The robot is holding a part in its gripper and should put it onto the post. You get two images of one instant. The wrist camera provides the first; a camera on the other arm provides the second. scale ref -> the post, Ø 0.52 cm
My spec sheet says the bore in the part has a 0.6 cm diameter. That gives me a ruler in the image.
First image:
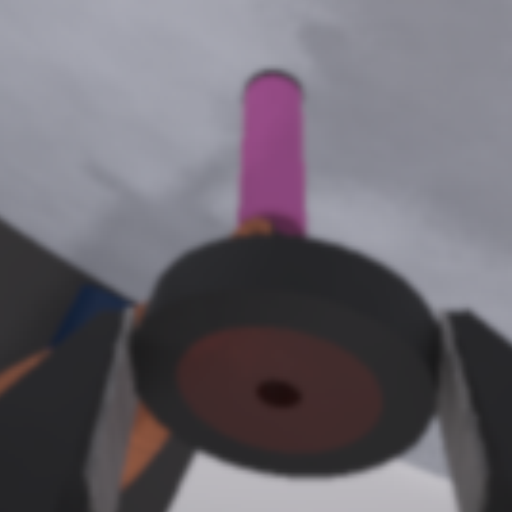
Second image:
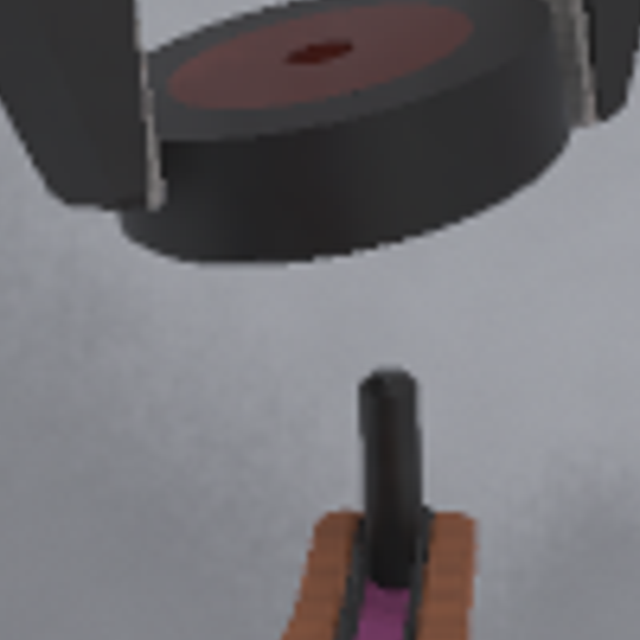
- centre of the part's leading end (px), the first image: [293, 335]
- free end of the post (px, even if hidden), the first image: [271, 319]
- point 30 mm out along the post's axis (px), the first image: [270, 474]
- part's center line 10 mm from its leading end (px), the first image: [280, 387]
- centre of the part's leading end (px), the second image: [345, 174]
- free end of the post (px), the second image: [388, 372]
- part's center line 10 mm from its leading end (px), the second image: [322, 66]
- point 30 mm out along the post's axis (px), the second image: [377, 20]
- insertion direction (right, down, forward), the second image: [0.00, 0.93, 0.36]
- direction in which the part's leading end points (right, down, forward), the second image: [0.16, 0.89, 0.43]
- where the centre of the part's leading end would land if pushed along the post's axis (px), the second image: [350, 326]
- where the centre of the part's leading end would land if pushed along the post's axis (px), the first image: [291, 266]
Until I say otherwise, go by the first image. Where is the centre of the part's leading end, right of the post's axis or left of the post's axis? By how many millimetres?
right, 3.1 mm
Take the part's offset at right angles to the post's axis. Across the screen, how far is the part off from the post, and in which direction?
3.1 mm to the right
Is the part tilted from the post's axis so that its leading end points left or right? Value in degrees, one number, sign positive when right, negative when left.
+10.2
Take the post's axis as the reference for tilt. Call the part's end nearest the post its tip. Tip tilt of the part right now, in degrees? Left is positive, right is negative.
-10.2°
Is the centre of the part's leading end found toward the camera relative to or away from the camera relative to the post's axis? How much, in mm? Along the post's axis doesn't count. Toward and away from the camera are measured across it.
toward, 12.0 mm
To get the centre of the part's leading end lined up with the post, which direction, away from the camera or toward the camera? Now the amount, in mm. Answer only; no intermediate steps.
away, 12.0 mm
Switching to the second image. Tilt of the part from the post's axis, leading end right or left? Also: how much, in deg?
right, 9.5°
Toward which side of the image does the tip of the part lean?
Right
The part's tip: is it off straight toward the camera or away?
Away, by 3.9°.
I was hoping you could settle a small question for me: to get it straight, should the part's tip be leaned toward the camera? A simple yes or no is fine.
Yes
